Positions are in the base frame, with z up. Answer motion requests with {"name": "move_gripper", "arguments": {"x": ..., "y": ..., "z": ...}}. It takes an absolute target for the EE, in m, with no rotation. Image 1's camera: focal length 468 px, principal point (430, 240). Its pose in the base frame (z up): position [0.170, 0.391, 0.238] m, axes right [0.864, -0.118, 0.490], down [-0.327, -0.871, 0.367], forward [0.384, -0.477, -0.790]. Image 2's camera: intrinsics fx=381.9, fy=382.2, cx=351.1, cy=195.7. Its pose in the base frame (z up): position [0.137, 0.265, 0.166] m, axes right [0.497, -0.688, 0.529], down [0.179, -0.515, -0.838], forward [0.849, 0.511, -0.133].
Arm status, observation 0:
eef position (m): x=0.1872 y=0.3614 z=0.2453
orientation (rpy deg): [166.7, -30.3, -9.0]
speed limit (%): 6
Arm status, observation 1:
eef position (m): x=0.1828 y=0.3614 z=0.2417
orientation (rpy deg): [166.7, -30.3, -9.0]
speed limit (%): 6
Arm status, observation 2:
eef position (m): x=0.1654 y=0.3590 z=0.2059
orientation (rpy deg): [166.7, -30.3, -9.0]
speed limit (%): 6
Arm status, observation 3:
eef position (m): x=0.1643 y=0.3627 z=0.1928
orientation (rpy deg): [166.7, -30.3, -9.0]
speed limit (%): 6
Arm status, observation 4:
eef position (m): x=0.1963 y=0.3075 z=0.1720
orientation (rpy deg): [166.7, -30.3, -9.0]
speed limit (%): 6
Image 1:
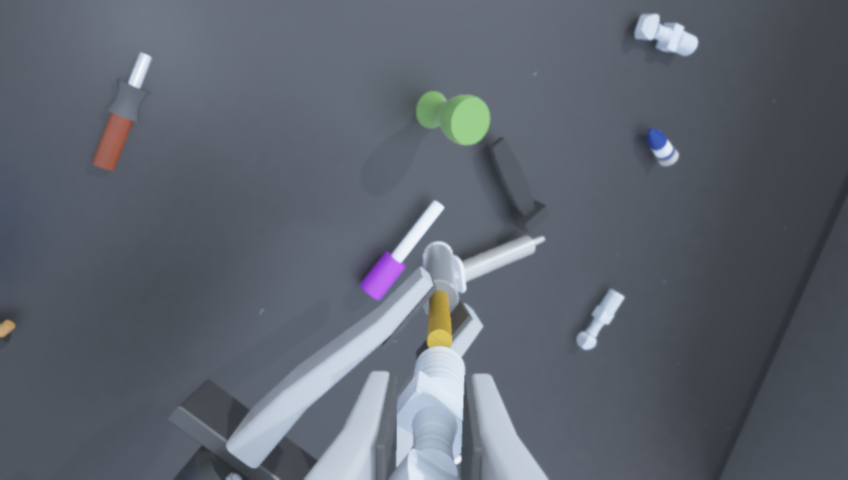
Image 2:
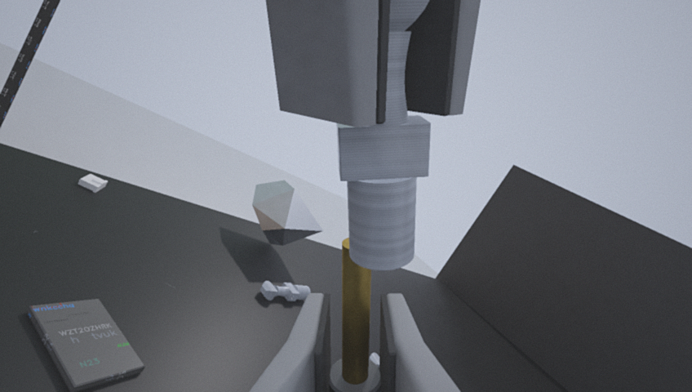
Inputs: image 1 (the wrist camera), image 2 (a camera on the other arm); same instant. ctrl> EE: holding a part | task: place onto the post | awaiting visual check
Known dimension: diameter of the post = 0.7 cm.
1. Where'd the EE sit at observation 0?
x=0.1872 y=0.3614 z=0.2453
